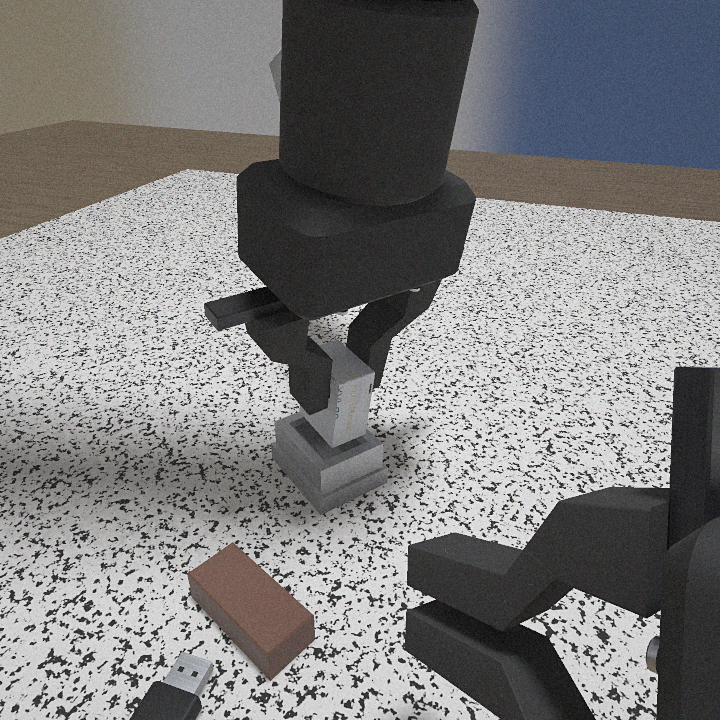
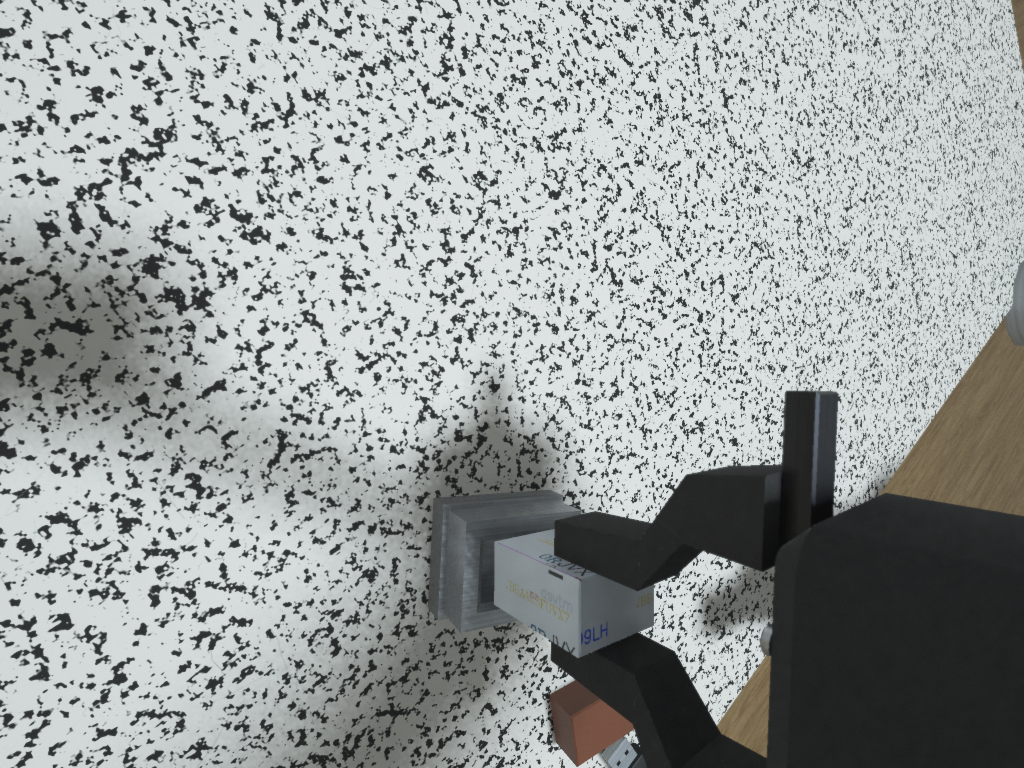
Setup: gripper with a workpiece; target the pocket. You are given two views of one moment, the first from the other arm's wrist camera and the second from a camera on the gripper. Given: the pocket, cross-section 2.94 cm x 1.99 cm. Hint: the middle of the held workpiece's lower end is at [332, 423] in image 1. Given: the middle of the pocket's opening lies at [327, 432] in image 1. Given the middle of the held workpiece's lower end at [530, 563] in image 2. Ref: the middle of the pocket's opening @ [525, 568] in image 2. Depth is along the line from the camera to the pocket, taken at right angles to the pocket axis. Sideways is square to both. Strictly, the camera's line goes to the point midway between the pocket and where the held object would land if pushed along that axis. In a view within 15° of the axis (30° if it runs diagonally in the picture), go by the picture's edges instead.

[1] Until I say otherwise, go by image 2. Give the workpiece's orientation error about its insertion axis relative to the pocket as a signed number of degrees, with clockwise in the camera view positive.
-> -2°
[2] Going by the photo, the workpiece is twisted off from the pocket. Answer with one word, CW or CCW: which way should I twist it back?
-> CW
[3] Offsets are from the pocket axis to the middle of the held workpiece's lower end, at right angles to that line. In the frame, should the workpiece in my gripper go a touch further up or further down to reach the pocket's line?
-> down
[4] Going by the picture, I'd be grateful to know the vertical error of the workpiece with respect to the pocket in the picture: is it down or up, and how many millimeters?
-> Up, 2 mm
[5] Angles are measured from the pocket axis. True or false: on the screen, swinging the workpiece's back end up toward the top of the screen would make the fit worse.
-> True
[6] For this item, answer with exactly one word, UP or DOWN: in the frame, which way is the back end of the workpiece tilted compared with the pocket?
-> UP
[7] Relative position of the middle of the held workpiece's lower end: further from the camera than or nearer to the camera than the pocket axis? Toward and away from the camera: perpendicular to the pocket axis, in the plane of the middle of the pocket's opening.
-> nearer
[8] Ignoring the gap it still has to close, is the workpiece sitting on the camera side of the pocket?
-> Yes
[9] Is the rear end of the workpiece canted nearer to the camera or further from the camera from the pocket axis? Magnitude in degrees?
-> further, 5°
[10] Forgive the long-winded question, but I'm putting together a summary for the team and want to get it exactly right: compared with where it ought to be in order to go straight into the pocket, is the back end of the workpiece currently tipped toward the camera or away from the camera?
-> Away
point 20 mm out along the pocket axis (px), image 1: [326, 397]
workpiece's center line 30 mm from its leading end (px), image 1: [337, 373]
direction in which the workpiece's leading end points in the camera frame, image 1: [-0.11, 0.81, 0.58]
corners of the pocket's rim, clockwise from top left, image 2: [486, 542], [563, 533], [560, 591], [482, 606]
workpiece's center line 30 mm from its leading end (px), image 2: [599, 595]
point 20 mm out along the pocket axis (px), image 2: [559, 592]
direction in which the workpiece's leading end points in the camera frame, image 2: [-0.59, 0.00, 0.81]
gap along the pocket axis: 4 mm
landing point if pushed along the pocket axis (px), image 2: [524, 559]
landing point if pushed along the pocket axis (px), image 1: [332, 429]
